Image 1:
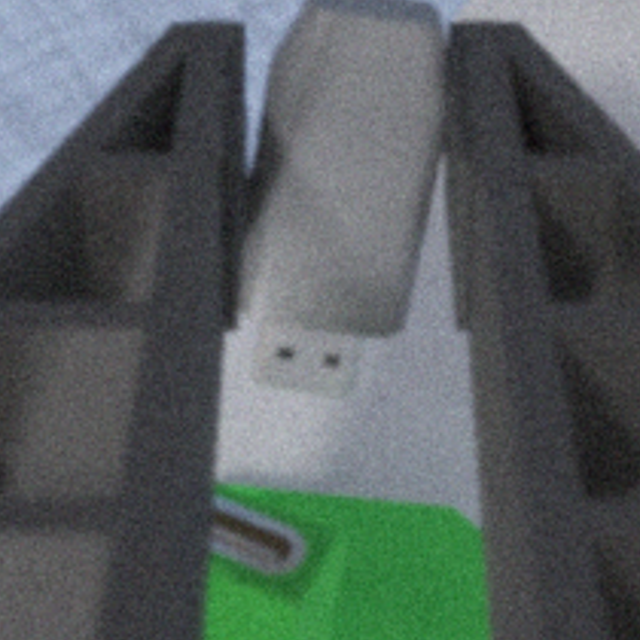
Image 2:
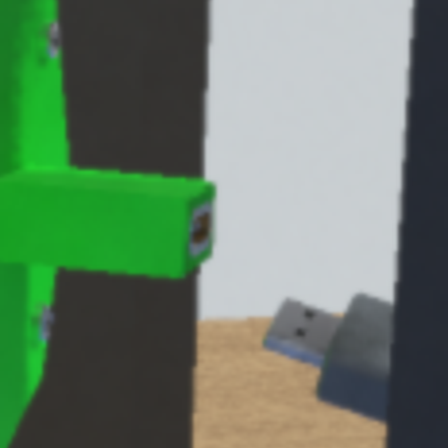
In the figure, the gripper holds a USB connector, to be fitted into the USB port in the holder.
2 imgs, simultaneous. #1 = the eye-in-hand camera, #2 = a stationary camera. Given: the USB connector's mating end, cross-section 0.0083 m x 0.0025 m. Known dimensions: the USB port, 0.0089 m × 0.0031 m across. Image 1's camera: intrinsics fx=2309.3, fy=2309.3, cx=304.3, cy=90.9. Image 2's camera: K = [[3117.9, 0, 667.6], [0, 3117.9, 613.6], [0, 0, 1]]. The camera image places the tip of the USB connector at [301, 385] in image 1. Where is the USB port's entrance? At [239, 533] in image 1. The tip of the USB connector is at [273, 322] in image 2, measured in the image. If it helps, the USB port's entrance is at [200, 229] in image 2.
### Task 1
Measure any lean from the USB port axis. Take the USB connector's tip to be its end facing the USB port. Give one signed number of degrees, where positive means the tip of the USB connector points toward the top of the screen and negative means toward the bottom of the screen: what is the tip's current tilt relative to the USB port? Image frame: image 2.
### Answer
14
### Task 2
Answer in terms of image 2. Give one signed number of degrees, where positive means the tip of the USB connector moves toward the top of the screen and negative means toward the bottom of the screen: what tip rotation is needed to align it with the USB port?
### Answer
-14
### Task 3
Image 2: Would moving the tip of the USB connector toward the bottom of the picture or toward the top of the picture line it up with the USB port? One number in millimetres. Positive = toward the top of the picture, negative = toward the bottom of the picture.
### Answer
+9.2
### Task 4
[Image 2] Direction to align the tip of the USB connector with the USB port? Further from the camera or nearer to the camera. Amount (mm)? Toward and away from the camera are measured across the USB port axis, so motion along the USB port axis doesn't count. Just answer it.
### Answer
Nearer, 1.4 mm
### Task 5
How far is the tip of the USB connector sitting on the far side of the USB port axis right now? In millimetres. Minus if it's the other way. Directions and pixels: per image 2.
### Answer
+1.4
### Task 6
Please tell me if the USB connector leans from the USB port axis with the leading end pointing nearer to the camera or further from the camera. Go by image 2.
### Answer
Nearer
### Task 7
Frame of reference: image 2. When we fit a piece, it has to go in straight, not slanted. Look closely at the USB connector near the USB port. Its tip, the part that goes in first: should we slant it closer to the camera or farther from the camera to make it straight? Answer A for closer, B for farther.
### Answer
B
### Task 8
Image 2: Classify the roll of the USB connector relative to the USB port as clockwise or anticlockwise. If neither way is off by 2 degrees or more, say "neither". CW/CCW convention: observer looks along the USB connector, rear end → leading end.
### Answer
Anticlockwise
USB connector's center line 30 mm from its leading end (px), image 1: [369, 37]
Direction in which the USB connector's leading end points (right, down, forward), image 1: [-0.17, 0.91, 0.39]
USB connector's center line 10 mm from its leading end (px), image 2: [361, 353]
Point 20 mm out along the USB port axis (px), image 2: [385, 246]
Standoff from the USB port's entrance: 8.3 mm
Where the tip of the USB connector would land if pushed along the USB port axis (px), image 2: [196, 314]
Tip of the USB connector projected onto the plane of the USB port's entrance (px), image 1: [293, 459]
